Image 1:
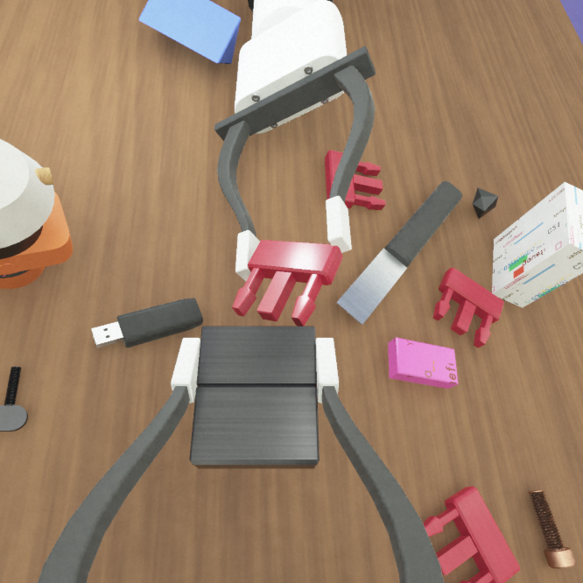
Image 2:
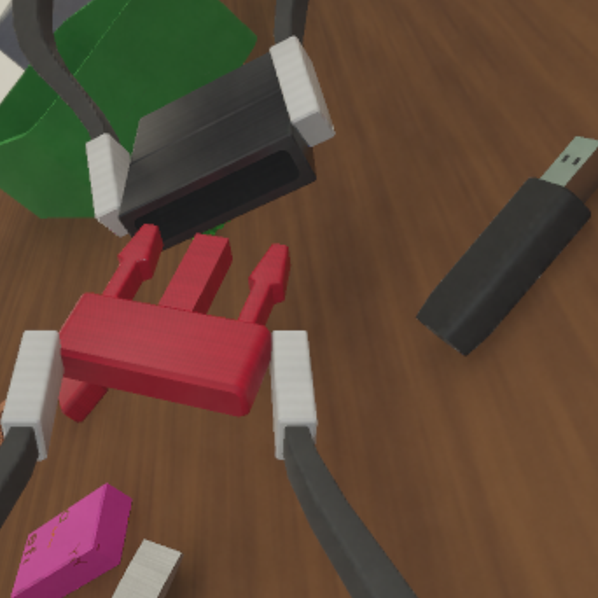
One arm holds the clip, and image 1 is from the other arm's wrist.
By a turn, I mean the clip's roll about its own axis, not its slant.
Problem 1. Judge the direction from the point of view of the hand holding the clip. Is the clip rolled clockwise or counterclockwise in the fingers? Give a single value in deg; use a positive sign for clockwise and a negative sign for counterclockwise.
-9
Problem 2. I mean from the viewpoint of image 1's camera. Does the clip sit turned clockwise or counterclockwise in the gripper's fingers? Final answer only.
clockwise
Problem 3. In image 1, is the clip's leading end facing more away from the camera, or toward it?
toward
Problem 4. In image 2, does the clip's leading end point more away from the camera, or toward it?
away
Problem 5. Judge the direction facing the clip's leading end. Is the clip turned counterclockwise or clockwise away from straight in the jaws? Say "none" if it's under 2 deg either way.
clockwise
